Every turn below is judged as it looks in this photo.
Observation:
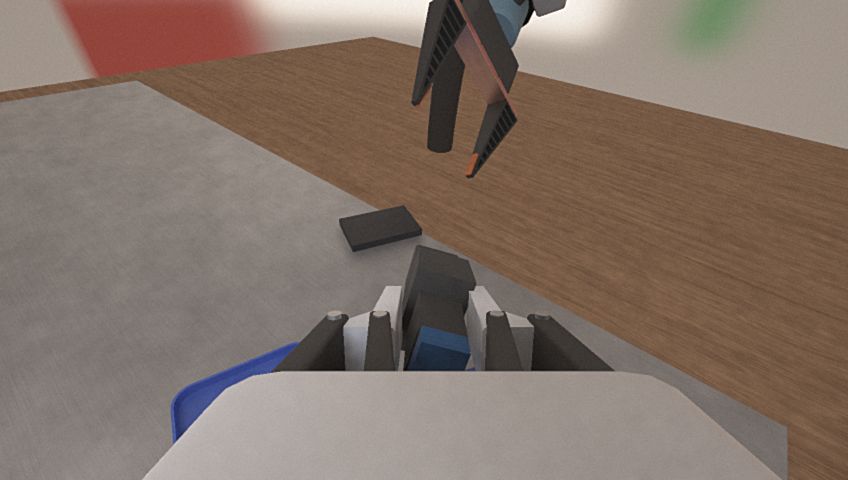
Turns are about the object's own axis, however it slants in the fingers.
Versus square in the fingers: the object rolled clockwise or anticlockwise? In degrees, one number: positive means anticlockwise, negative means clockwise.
-16
